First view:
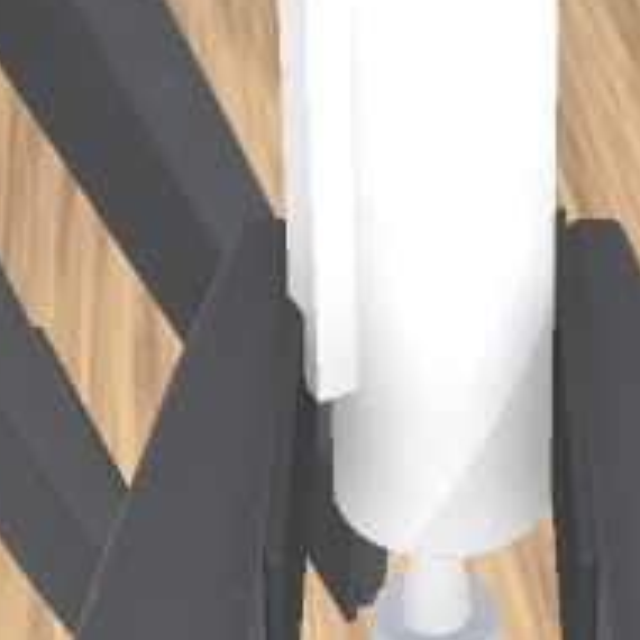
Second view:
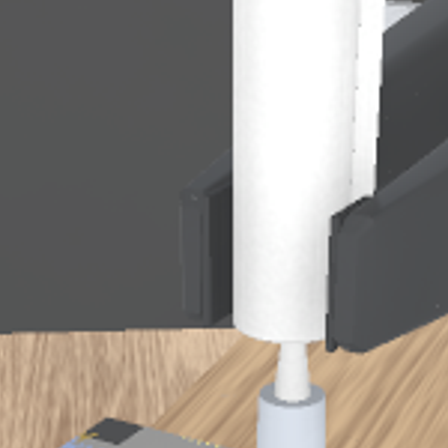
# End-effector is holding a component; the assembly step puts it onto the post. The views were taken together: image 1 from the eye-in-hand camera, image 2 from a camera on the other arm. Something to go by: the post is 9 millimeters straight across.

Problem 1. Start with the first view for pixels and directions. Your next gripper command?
It's lined up and straight, so slide it straight on.
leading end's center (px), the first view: (442, 488)
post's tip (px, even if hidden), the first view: (436, 514)
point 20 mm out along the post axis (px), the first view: (436, 241)
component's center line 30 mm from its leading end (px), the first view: (439, 60)
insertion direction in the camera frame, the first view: [0.00, 0.92, 0.39]
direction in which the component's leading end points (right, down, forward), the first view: [0.01, 0.93, 0.37]
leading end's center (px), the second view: (289, 322)
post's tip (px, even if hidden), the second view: (293, 335)
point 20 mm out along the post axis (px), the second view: (297, 165)
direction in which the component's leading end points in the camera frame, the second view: [0.00, 0.84, 0.54]
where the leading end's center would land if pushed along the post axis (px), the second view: (289, 335)
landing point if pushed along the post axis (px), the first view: (442, 510)
